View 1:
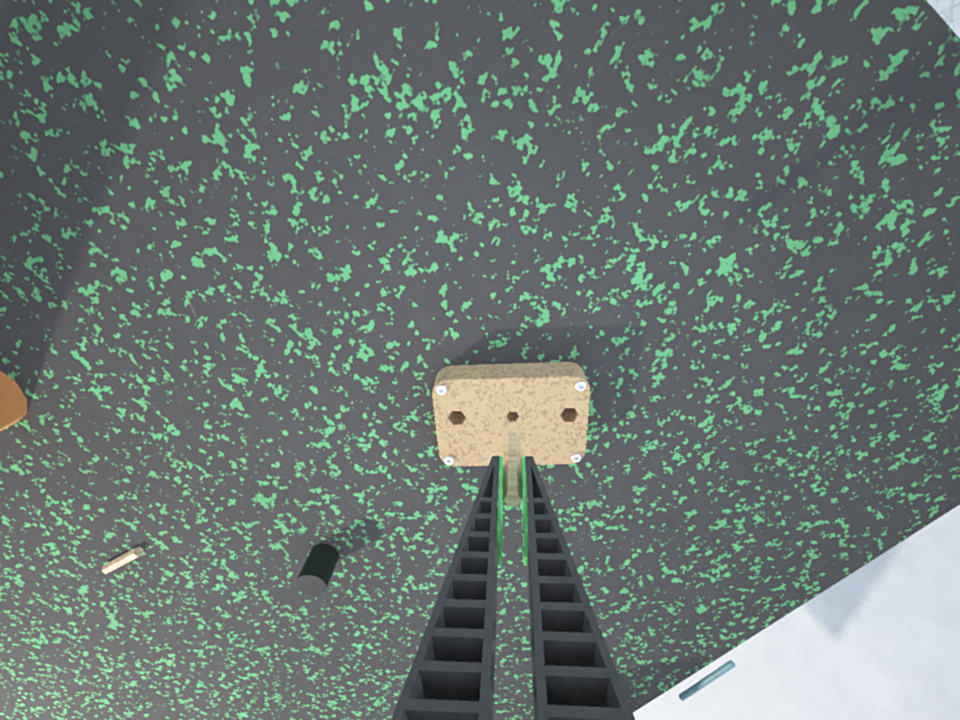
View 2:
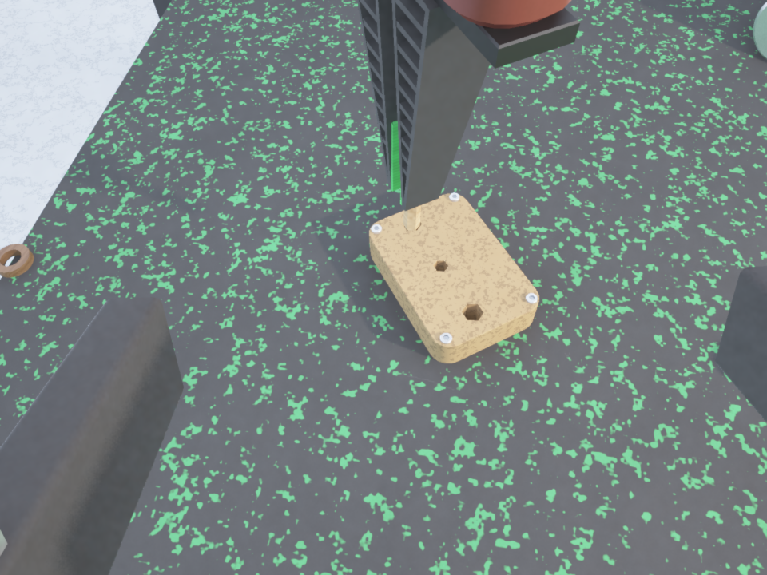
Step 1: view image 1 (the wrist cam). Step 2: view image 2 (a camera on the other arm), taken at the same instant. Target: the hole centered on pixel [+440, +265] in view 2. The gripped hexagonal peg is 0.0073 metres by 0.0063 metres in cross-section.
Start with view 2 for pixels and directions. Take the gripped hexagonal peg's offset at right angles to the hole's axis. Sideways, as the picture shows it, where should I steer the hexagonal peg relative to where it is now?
Further right

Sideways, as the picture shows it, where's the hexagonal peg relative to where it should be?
Too far left

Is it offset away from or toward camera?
Toward

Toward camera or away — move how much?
10 mm away from the camera.

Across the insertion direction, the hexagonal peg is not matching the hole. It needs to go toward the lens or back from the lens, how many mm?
Back from the lens, 10 mm.
